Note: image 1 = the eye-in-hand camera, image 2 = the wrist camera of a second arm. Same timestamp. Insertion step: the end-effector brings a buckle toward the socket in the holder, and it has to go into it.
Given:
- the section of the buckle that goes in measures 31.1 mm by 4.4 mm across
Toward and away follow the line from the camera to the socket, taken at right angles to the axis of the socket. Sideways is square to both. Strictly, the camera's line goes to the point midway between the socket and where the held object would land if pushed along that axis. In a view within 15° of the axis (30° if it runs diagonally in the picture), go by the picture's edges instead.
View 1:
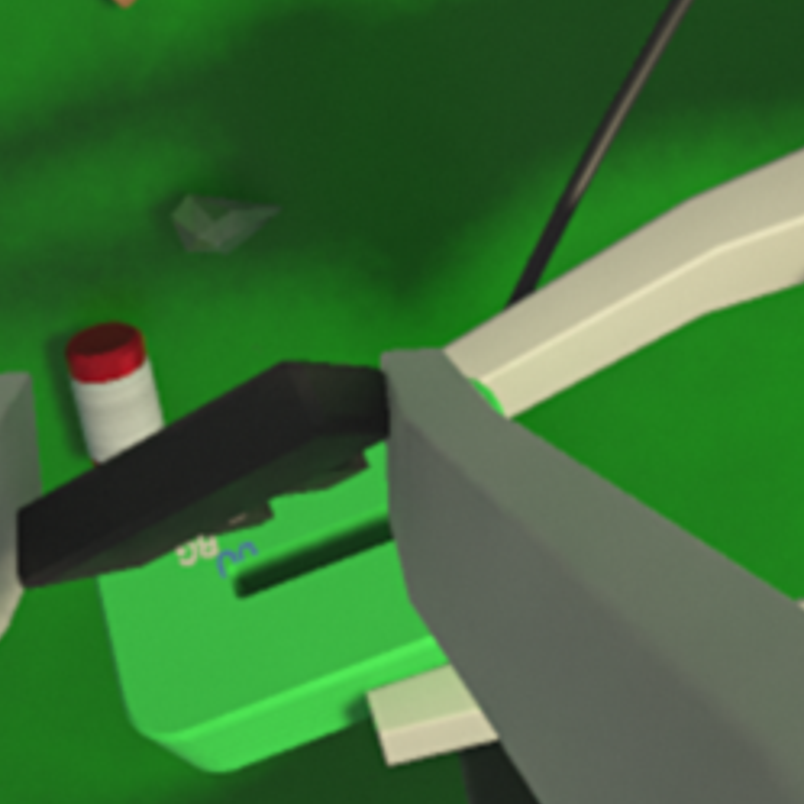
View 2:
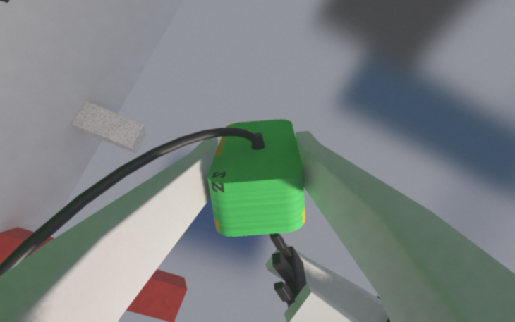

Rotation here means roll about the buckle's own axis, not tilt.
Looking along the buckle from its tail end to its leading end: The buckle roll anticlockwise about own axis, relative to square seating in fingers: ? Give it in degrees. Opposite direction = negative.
22
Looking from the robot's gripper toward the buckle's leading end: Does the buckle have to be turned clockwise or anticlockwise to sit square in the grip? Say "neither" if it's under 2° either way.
Clockwise
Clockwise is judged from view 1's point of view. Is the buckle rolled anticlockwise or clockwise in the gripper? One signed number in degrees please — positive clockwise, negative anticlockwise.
-22
